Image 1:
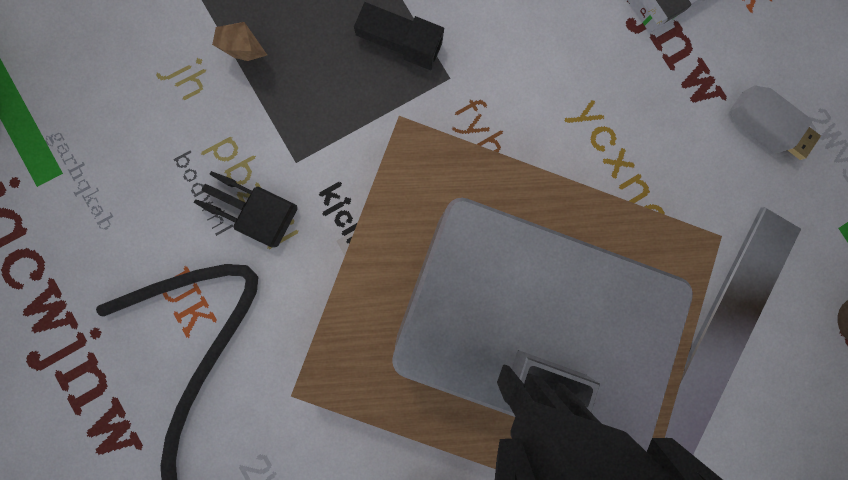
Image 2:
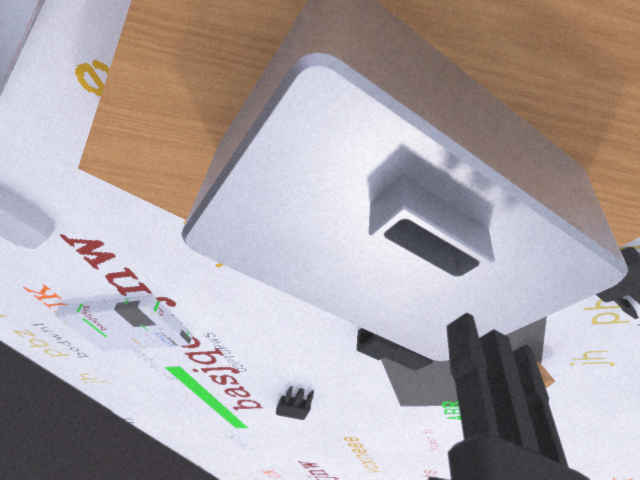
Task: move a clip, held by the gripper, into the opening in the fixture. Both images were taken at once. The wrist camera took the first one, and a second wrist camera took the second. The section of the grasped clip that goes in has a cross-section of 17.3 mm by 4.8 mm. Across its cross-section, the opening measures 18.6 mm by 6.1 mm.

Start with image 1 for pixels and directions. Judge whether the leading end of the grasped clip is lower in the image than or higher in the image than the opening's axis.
higher
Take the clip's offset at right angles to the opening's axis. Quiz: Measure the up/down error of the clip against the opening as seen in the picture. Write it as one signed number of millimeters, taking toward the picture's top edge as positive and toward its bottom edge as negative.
+4.9 mm
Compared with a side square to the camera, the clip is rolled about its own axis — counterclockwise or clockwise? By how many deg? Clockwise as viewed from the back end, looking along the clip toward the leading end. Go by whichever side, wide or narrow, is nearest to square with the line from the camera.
counterclockwise, 34°
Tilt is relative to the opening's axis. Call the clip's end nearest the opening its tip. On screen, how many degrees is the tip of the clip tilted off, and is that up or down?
6°, up
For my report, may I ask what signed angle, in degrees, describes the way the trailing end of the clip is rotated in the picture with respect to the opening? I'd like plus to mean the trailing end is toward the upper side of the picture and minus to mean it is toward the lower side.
-6°
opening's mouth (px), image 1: [558, 386]
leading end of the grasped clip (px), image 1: [530, 383]
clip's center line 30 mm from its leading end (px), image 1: [597, 471]
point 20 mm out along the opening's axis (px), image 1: [597, 418]
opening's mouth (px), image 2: [432, 249]
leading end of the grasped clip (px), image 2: [489, 337]
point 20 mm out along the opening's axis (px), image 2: [440, 353]
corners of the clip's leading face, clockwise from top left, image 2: [445, 326], [466, 312], [532, 347], [510, 360]
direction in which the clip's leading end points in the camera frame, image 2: [0.07, -0.67, 0.74]
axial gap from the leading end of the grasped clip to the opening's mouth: 12.1 mm
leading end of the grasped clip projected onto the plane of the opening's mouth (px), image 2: [480, 279]
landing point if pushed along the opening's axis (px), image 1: [515, 369]
